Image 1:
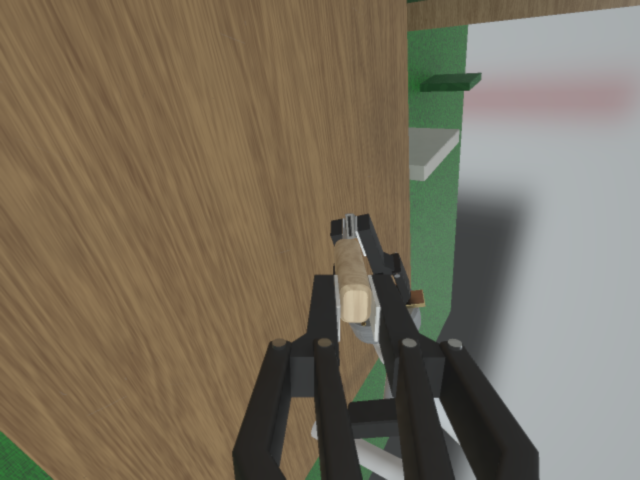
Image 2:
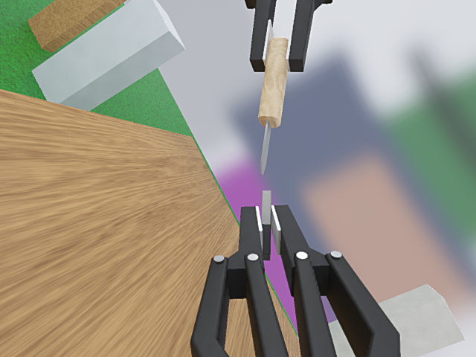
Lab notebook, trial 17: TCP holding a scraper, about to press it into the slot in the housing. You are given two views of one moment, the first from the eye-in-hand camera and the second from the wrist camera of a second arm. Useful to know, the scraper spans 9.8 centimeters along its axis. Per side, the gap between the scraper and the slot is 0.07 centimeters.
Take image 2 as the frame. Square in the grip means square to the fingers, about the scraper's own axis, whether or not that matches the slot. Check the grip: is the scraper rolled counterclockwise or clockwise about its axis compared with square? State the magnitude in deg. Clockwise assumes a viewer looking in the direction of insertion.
0°

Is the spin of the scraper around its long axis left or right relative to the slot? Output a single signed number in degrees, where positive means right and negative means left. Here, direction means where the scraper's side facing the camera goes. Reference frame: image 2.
-6

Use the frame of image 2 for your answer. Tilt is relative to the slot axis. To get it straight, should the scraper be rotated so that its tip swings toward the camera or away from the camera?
Toward the camera

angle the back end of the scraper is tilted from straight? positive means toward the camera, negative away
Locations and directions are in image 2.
+21°

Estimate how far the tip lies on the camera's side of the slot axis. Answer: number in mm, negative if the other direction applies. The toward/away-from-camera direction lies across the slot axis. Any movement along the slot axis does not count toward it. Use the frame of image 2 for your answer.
+5

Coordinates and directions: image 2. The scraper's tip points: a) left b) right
a
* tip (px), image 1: (343, 233)
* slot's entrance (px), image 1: (349, 226)
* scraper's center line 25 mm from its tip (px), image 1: (345, 246)
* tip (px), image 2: (261, 174)
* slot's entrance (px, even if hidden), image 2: (267, 196)
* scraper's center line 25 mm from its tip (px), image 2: (266, 139)
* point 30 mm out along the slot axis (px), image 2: (268, 159)
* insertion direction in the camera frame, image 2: [-0.08, 0.88, -0.47]
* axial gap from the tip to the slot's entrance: 14 mm
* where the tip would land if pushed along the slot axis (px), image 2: (261, 193)
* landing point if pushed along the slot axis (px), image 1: (345, 233)

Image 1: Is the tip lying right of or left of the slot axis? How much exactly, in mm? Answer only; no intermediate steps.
3 mm left

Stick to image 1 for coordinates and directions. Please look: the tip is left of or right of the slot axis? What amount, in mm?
3 mm left

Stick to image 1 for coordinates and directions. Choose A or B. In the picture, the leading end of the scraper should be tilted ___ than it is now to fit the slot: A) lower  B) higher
A

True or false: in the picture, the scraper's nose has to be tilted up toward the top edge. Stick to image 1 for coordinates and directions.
False
